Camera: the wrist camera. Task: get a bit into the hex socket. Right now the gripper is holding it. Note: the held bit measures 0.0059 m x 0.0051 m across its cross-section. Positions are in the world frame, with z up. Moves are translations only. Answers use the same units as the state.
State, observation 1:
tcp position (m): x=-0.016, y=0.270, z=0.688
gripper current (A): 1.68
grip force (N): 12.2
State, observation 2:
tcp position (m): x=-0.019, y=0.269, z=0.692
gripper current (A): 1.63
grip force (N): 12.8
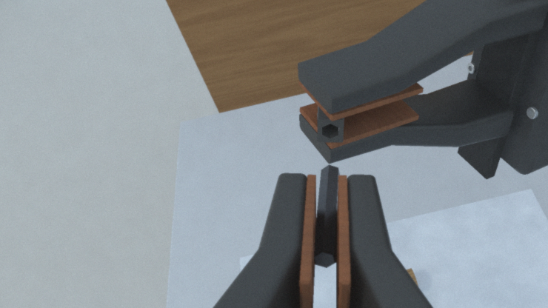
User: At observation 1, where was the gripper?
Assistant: x=-0.016, y=0.270, z=0.688
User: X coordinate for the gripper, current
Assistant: -0.019
